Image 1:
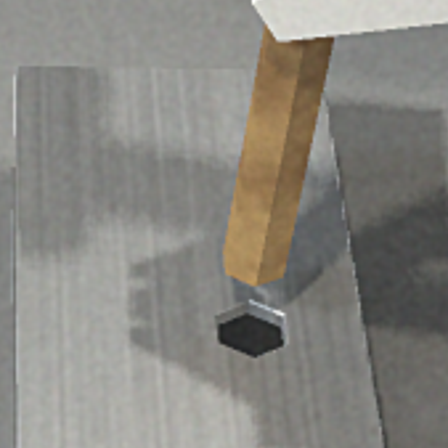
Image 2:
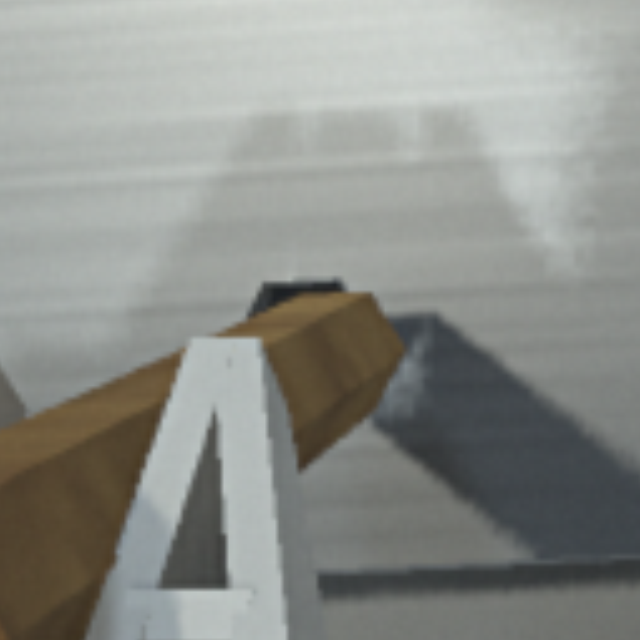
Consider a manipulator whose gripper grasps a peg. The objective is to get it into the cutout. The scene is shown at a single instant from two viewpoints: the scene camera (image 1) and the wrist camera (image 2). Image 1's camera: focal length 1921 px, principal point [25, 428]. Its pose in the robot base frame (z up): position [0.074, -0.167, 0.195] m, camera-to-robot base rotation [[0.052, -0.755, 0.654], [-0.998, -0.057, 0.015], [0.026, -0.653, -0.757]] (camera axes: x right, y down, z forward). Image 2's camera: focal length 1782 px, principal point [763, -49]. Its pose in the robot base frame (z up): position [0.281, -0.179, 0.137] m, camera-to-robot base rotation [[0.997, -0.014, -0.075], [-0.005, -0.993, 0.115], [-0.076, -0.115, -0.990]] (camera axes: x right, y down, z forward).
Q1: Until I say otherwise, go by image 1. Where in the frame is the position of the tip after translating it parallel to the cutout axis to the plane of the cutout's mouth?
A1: [246, 303]
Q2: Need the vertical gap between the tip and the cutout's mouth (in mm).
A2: 6.4
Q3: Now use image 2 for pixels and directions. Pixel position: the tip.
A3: [340, 352]
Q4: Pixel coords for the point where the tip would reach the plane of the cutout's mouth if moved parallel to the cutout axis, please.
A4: [370, 341]
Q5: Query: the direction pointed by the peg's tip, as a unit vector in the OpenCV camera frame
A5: [0.00, 0.08, 1.00]
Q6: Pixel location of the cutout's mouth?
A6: [304, 349]
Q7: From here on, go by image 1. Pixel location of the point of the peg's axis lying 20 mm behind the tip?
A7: [278, 136]
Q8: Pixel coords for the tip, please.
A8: [252, 267]
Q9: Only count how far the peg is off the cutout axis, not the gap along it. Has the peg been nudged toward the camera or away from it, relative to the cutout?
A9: Away from it
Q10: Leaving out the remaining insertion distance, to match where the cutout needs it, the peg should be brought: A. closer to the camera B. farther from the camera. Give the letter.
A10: A
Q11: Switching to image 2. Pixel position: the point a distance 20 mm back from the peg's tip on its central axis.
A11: [245, 410]
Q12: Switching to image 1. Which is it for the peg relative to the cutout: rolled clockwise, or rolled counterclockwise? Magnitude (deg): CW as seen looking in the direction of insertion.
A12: 1 deg clockwise
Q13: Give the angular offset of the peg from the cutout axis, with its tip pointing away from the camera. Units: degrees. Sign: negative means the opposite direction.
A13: -5
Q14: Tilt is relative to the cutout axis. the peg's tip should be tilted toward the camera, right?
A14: no
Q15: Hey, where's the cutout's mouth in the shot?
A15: [251, 328]
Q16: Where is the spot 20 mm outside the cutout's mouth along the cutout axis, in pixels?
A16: [271, 210]
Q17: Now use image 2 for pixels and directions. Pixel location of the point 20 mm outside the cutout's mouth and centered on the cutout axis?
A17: [181, 389]
